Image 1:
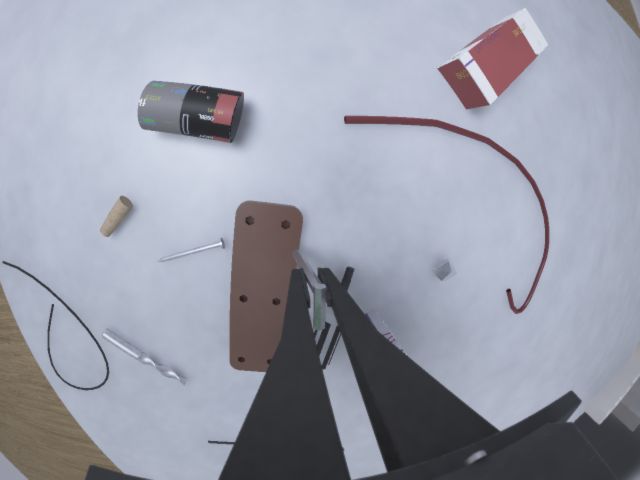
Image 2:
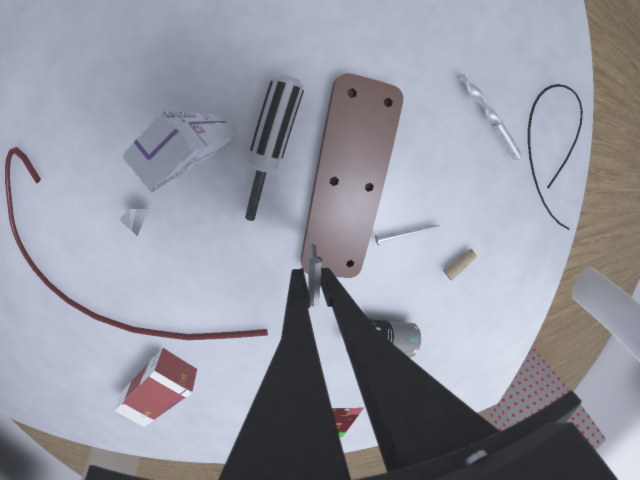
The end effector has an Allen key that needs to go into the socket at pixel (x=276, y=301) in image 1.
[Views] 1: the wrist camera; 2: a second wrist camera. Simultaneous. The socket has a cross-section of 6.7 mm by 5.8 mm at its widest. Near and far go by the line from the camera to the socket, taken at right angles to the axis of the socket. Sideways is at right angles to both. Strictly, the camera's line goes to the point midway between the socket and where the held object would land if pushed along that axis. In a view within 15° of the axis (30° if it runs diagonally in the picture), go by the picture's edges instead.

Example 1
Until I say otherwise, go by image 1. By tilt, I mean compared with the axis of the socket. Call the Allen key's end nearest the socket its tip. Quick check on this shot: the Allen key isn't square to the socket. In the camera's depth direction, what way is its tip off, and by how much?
Toward the camera, 2°
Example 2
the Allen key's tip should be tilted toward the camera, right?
no
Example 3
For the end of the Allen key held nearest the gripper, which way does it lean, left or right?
right
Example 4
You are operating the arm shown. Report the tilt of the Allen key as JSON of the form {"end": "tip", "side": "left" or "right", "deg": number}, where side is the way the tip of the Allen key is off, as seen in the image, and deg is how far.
{"end": "tip", "side": "left", "deg": 6}
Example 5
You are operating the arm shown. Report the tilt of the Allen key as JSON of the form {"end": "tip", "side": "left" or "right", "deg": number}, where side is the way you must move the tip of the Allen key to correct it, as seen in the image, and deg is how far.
{"end": "tip", "side": "right", "deg": 6}
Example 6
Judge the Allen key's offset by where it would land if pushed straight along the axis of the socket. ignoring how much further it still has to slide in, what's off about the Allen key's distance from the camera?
it's too close
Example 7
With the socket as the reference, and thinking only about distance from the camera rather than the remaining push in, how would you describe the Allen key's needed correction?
Further from the camera
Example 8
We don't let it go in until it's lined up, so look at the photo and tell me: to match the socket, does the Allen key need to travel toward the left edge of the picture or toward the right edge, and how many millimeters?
Toward the left edge, 18.3 mm
